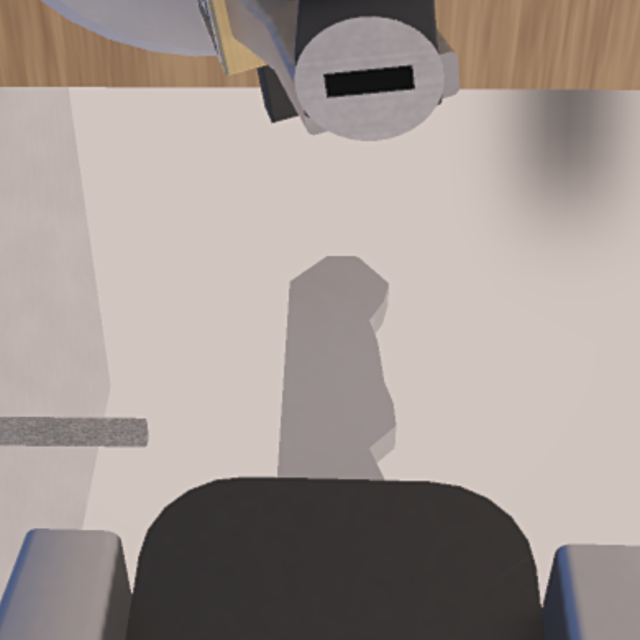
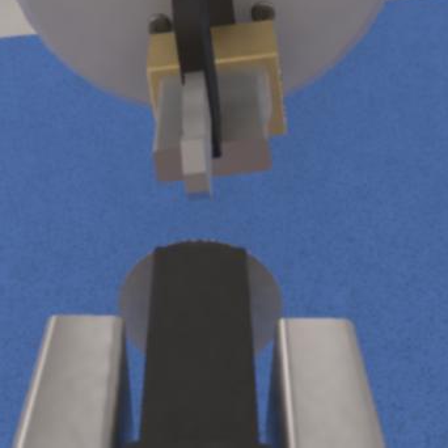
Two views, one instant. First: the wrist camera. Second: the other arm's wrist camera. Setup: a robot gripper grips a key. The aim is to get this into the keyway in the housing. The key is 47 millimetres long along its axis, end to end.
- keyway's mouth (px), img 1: [369, 81]
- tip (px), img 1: [342, 267]
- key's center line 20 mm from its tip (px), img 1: [338, 470]
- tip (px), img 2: [196, 182]
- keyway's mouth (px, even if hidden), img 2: [199, 308]
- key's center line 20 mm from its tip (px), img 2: [197, 101]
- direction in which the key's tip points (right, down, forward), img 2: [-0.03, 0.43, -0.90]
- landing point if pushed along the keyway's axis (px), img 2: [194, 329]
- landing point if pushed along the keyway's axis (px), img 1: [345, 88]
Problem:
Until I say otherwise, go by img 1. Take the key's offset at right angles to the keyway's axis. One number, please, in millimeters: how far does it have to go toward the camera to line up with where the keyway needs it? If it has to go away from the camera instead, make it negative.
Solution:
+1 mm
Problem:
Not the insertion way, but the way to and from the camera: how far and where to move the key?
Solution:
1 mm closer to the camera
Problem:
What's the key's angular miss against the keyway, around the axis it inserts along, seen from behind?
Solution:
8 degrees clockwise
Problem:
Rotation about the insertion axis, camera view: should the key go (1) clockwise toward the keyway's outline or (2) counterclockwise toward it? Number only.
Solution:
2
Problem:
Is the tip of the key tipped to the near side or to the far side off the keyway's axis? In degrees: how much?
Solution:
0°
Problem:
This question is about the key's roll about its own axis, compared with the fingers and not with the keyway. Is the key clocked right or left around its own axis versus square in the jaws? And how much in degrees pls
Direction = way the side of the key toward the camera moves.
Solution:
0°
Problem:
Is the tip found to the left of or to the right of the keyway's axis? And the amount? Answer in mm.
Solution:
2 mm left
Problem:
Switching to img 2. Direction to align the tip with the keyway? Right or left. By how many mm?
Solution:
0 mm
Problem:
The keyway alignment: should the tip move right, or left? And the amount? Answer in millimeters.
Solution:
0 mm
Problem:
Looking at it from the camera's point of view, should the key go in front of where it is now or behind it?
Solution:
front
